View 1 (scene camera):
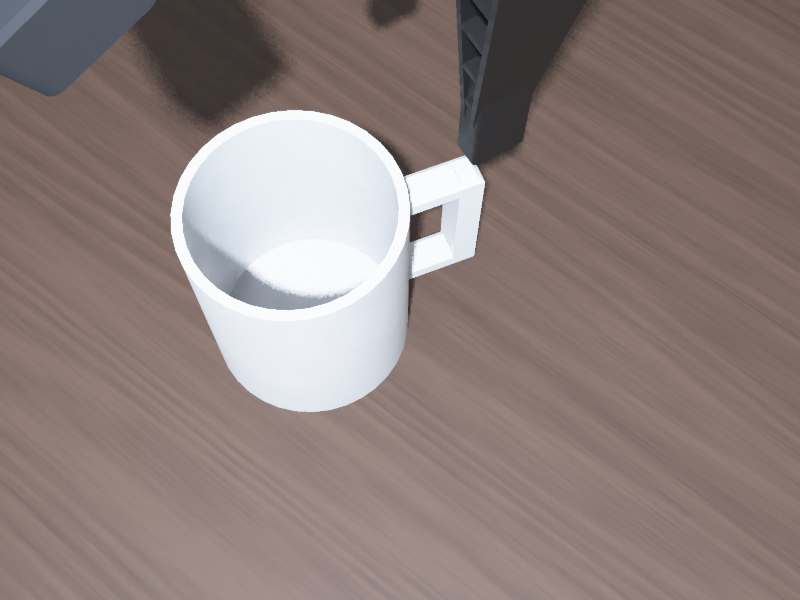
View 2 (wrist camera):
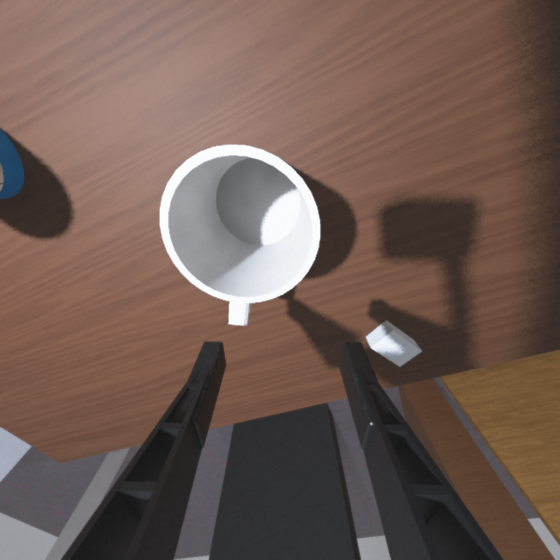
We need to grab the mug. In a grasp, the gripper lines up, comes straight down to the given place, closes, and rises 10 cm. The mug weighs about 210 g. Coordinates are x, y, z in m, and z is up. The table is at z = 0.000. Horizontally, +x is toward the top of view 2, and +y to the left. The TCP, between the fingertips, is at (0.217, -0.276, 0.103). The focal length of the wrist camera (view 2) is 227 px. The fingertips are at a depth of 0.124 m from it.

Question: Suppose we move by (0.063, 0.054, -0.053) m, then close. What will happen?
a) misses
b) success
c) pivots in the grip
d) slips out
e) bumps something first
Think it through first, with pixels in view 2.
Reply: Open fingertips: (145, 215) and (246, 215)
Their height above the table: 0.050 m
Way in: clear.
The fingers overlap it by 0.039 m from their tips.
Width at the pads: 0.004 m
Once gripped, the pads press on it head-on.
Weight: about 210 g
Center of mass: (252, 223), 0.035 m horizontally from the middle of where it's gripped
The pads can hold that.
Answer: b
